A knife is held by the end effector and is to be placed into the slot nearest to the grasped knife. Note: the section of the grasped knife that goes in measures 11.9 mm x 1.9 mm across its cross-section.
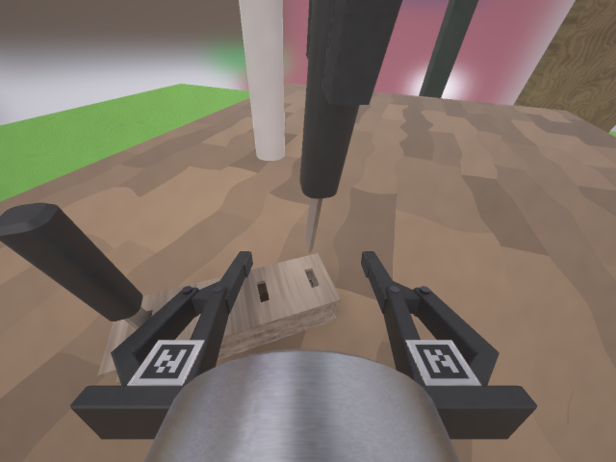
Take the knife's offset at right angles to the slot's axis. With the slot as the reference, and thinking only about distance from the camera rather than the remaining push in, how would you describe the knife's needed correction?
Further from the camera
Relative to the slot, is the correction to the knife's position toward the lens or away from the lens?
Away from the lens
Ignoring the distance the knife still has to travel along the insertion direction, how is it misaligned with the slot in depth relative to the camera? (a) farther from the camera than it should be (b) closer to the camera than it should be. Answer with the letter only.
b
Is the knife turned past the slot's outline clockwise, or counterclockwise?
clockwise
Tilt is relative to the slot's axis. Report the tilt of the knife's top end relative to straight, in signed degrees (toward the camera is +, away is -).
+10.3°
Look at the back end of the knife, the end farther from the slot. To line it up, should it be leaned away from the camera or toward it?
Away
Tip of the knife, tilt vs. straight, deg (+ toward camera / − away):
-10.3°
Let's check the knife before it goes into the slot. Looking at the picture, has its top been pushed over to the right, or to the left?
Right
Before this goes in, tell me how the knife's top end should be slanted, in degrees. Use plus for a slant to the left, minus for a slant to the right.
+4.3°
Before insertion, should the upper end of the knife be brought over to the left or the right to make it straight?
left
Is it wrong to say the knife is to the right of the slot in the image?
Yes
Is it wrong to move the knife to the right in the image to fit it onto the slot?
No
